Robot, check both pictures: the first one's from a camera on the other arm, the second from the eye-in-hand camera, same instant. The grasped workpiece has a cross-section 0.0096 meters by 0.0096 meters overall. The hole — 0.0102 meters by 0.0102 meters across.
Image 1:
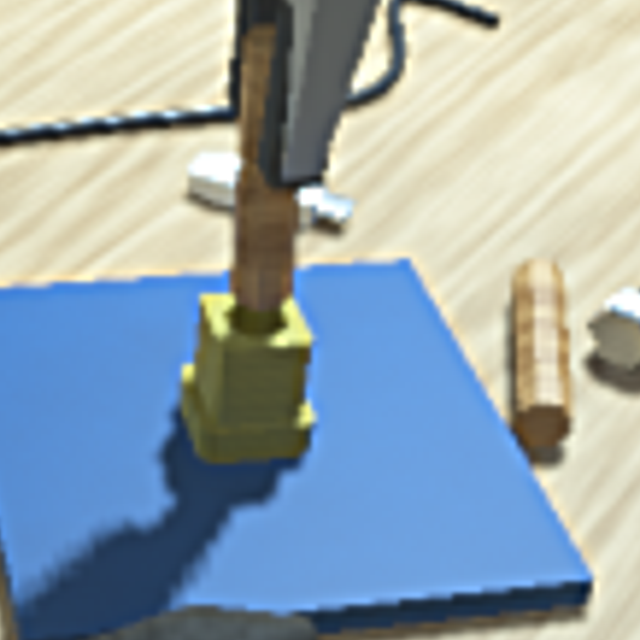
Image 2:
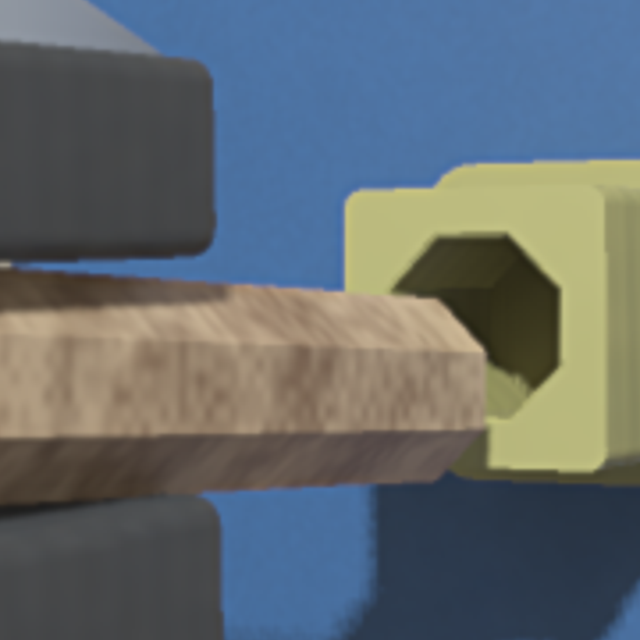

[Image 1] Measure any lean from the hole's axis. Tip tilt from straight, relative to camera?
2° toward the camera.

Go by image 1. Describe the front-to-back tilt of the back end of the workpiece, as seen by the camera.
Leaning away from the camera

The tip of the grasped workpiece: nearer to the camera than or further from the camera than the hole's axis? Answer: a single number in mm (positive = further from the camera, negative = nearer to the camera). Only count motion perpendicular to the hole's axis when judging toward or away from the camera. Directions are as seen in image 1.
-3

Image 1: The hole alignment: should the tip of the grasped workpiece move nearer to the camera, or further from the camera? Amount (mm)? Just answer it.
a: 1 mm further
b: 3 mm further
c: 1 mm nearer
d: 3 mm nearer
b

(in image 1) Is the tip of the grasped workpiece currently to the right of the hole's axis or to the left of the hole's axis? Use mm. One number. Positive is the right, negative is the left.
0
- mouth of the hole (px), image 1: (256, 318)
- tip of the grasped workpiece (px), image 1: (261, 293)
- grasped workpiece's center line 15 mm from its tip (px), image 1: (266, 213)
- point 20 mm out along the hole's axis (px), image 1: (268, 216)
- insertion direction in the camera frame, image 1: [-0.08, 0.85, 0.52]
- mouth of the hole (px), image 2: (471, 327)
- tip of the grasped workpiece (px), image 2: (403, 389)
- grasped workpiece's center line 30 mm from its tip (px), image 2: (91, 385)
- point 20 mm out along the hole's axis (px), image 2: (307, 334)
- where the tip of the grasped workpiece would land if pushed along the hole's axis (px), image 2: (458, 384)
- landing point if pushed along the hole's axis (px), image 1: (256, 330)
